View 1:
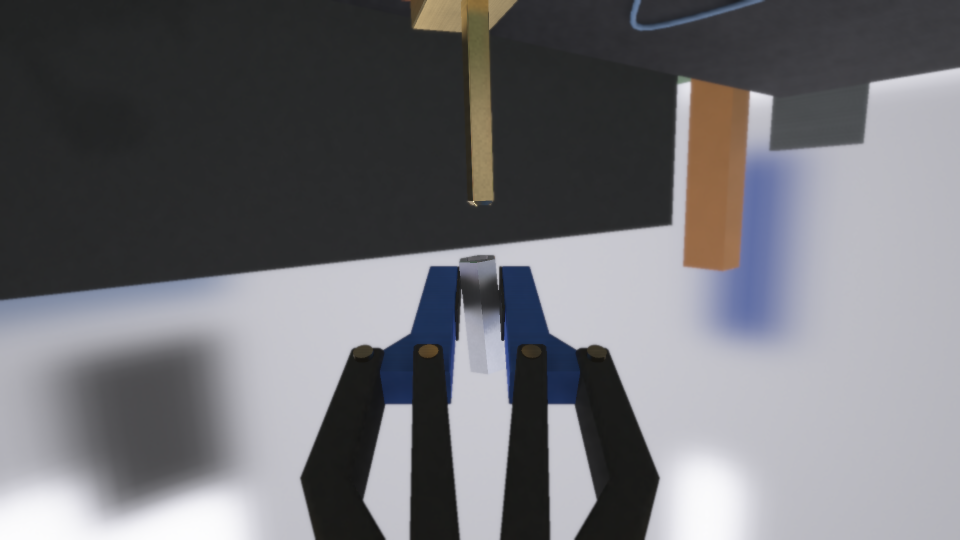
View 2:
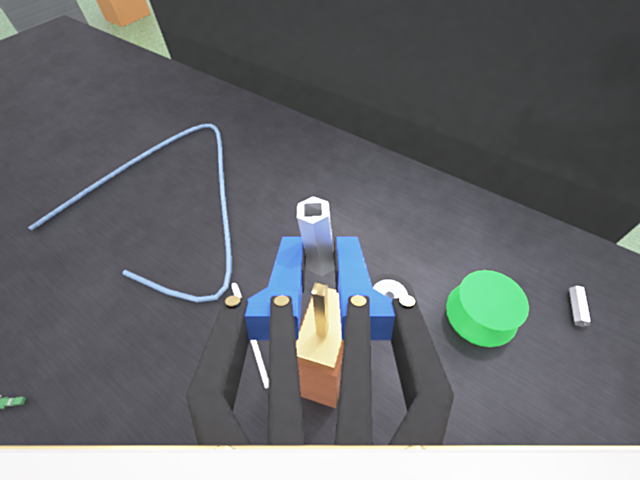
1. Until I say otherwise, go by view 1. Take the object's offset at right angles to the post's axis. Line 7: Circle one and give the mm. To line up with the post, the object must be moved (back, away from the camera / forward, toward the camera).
Forward, toward the camera, 2.9 mm
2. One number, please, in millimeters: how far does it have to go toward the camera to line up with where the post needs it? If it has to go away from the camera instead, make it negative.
+2.9 mm
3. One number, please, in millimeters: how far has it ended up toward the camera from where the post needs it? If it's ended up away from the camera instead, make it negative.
-2.9 mm
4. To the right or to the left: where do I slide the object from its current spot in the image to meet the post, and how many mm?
To the right, 1.5 mm
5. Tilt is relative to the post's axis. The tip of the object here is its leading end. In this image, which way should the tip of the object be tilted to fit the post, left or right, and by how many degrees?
Right, 4 degrees
